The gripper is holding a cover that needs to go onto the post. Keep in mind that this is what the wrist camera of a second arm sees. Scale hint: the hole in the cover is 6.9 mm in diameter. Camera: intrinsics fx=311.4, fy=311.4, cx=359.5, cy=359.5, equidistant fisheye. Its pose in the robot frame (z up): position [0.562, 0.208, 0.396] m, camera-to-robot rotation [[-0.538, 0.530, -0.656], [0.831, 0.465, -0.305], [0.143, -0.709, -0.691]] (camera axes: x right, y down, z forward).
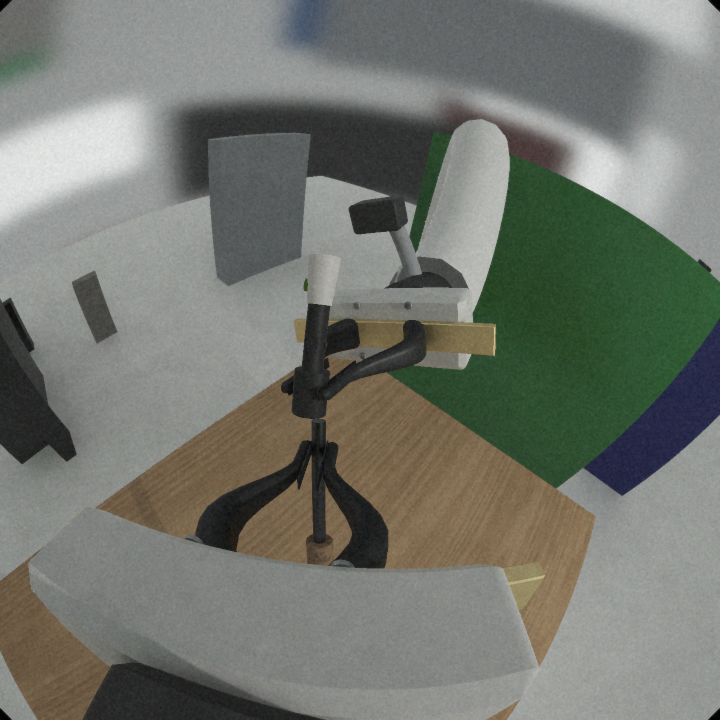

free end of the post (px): (318, 420)
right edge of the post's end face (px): (326, 420)
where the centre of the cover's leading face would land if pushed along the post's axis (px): (308, 420)
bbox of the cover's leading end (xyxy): [291, 407, 325, 419]
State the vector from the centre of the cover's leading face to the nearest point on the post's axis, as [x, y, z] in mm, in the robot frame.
[-2.5, 3.6, 0.3]
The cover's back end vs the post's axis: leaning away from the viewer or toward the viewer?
toward
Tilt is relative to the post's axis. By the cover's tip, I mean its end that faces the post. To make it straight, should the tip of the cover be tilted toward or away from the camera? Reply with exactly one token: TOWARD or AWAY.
TOWARD
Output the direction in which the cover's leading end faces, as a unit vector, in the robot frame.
[0.49, 0.32, -0.81]
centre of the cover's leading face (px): (308, 413)
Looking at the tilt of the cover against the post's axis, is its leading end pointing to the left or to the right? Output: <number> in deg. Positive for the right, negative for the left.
-4
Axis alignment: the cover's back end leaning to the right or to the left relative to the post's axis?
right
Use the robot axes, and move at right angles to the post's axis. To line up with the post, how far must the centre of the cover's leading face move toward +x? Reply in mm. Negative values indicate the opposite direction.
-2.5
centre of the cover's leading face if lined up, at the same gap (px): (318, 413)
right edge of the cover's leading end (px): (325, 414)
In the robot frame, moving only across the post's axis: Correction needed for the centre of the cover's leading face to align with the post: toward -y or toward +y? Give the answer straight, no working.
+y
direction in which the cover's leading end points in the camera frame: [-0.12, 0.98, 0.14]
